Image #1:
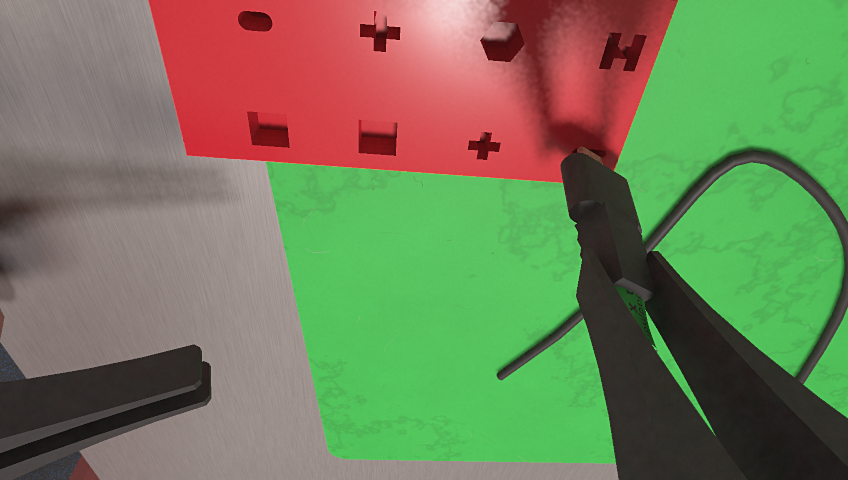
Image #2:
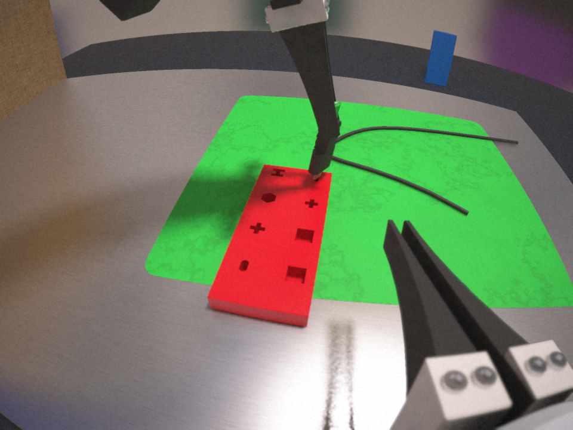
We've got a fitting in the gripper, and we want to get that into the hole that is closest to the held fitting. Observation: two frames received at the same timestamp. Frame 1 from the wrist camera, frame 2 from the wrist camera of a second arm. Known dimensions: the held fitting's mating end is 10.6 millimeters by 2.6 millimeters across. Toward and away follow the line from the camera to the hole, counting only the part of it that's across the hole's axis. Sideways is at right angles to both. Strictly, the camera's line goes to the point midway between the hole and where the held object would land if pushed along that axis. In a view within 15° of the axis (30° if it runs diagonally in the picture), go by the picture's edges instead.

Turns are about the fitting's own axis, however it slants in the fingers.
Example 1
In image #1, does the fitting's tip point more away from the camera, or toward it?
Away

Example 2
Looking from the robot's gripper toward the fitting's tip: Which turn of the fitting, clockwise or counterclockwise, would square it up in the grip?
Counterclockwise

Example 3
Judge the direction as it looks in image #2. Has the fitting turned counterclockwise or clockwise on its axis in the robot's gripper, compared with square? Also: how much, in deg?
Clockwise, 32 deg
